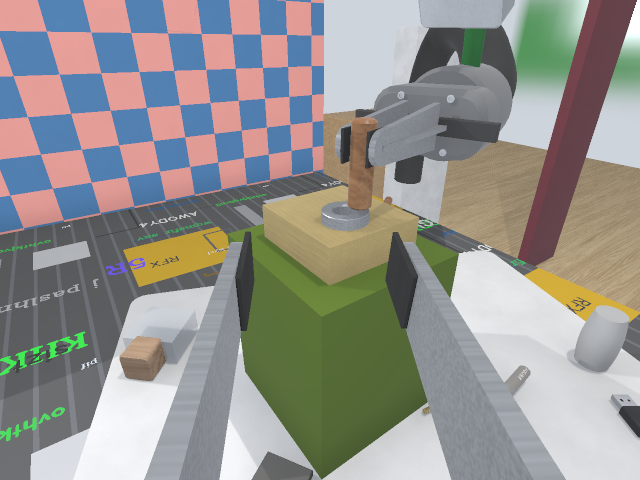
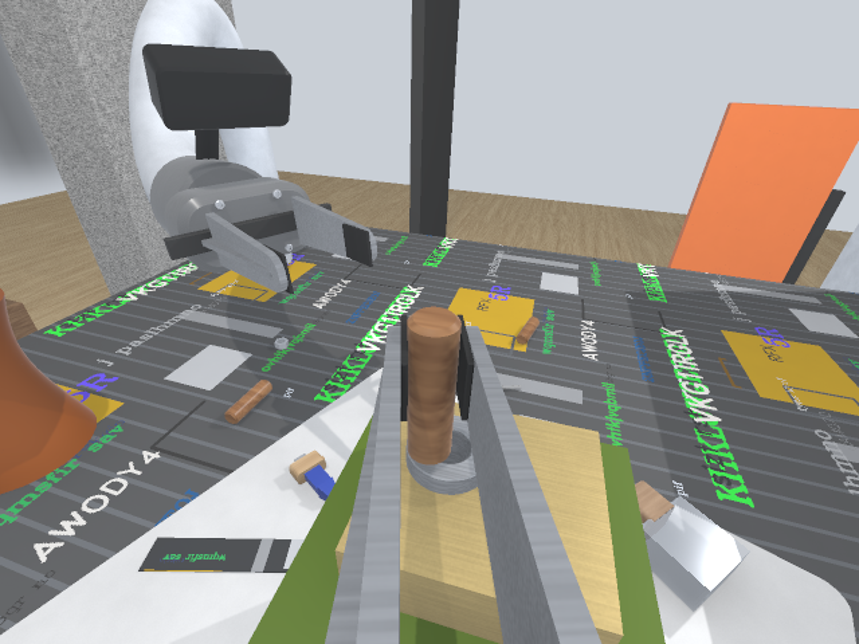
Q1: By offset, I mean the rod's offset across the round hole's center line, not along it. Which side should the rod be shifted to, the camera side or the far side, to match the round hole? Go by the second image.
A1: The far side, 5 mm.
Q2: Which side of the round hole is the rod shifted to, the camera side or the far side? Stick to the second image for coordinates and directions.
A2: The camera side, 5 mm.
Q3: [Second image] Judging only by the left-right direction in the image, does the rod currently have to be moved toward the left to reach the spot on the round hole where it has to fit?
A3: No
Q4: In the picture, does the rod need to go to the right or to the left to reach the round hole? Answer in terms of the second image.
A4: It needs to go to the right.
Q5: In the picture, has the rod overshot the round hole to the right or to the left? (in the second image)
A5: It has overshot to the left.
